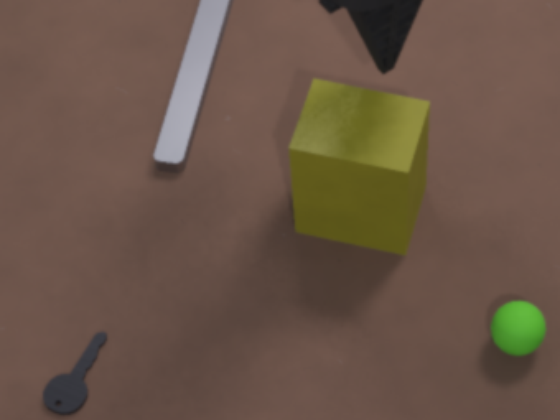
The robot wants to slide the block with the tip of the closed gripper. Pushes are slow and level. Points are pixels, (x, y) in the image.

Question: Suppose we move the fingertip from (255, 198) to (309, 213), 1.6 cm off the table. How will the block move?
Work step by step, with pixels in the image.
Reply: In the image, it goes mostly right.
The center of mass is at (360, 168). Projected to the push's height, it's at (361, 195).
The push's line passes below the center of mass.
Pushing right, below the center of mass, turns it counterclockwise.
Answer: It slides, and turns counterclockwise by about 10° (seen from above).
